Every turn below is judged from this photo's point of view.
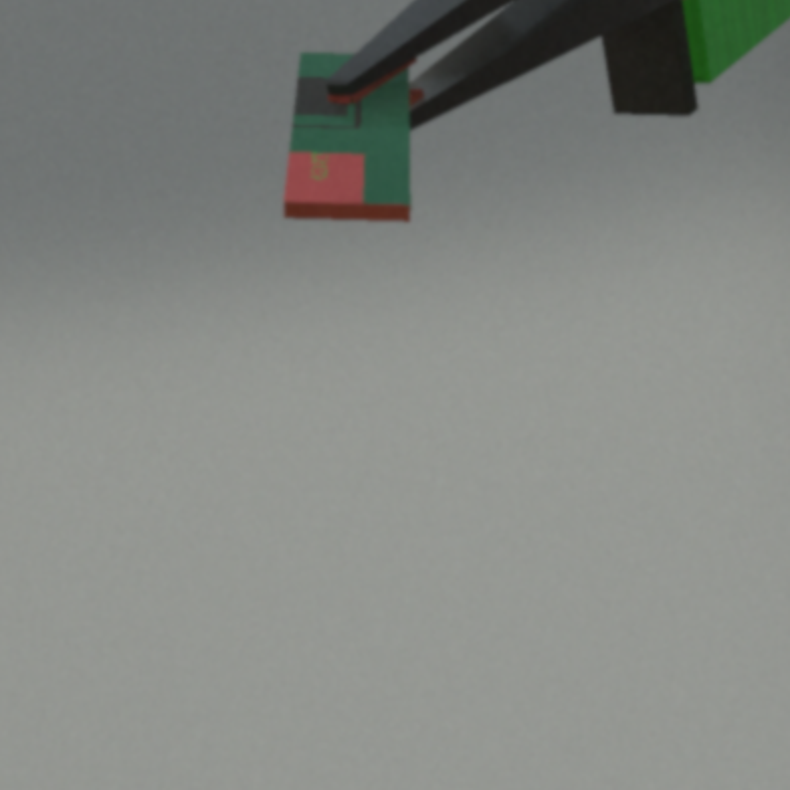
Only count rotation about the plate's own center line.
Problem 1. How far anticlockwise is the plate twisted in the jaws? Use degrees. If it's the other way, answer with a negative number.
-13

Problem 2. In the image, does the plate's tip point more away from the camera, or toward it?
Toward
